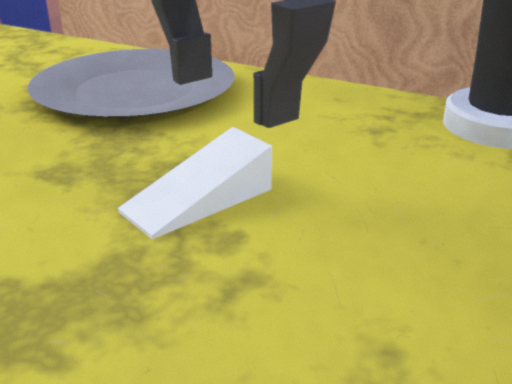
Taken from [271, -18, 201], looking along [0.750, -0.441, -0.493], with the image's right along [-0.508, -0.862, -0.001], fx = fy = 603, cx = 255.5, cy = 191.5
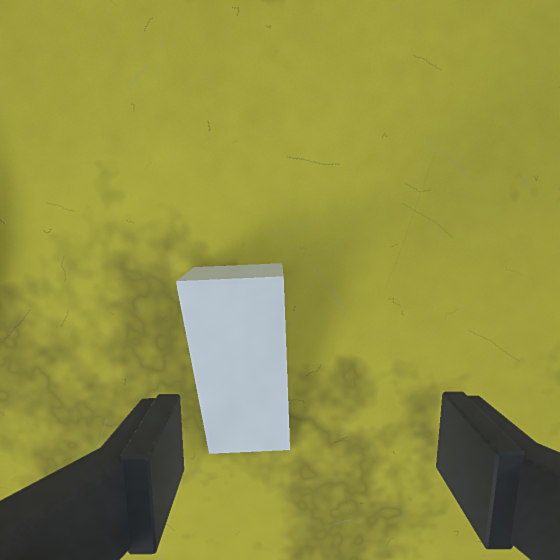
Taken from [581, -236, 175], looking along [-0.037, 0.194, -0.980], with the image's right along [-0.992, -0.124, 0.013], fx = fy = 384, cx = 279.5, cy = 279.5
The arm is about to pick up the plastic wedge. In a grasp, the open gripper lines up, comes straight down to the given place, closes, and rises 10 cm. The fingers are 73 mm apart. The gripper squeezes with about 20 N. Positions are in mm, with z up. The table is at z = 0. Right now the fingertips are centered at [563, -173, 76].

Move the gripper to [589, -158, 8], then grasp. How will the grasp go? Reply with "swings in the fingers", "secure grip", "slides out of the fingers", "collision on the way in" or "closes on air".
secure grip
